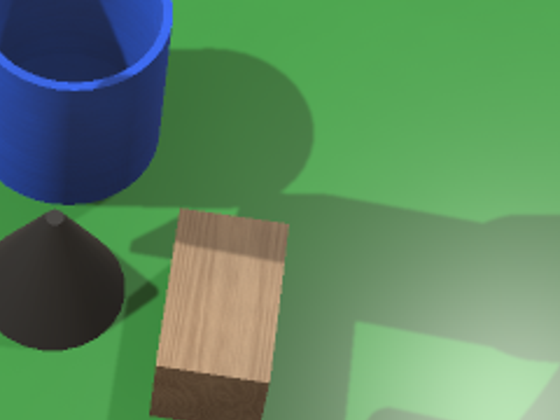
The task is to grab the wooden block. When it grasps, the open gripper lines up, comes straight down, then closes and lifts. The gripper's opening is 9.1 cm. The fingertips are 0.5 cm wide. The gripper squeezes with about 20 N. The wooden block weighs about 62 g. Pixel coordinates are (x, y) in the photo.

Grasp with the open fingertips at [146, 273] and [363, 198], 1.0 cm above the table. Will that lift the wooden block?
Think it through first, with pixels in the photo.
Way in: clear.
The fingers overlap it by 2.8 cm from their tips.
They meet a corner or a slope.
That's too steep for friction to hold.
Answer: No
